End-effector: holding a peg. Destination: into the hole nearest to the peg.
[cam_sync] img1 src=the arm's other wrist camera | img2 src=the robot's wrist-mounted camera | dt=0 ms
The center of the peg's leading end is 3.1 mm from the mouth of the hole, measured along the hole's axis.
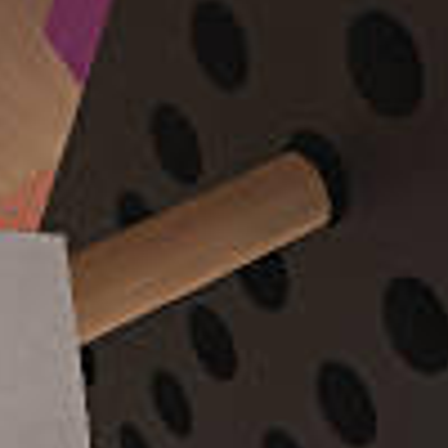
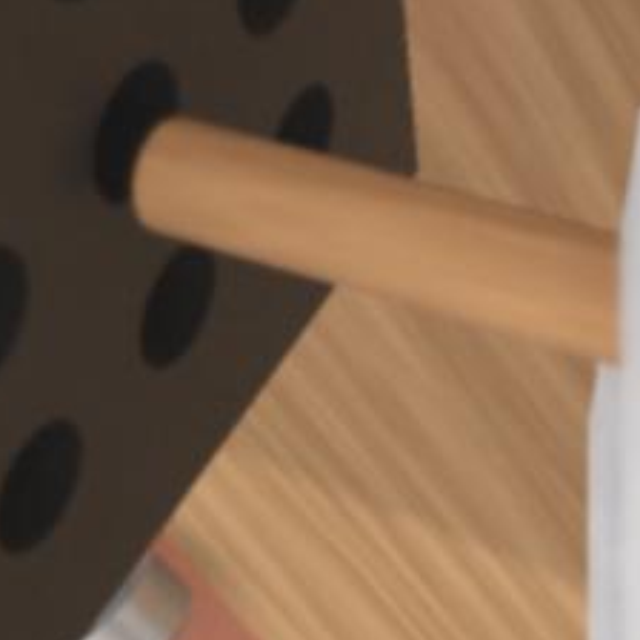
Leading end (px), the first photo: (305, 189)
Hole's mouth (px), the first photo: (316, 177)
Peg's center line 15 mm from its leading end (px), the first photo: (178, 250)
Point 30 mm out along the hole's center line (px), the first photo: (64, 279)
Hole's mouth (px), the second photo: (136, 132)
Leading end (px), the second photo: (170, 174)
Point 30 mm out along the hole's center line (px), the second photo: (547, 283)
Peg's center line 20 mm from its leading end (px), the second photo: (434, 248)
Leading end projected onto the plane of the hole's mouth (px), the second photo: (130, 159)
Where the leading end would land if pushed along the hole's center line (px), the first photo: (328, 179)
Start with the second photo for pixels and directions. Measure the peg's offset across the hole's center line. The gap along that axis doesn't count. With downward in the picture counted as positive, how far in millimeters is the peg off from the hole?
+1.8 mm
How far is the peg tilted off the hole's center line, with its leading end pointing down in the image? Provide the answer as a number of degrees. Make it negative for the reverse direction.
4.1
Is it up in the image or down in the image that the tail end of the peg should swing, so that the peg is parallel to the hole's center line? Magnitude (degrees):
4.1° down
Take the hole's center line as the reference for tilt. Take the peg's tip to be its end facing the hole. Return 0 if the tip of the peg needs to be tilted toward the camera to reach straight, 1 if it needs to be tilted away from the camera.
0
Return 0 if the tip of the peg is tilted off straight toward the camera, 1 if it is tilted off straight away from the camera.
1
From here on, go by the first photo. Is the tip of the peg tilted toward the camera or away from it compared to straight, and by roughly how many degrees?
Toward the camera, 6.7°
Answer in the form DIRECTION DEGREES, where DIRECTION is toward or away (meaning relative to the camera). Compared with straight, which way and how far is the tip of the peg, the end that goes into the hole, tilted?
toward 6.7
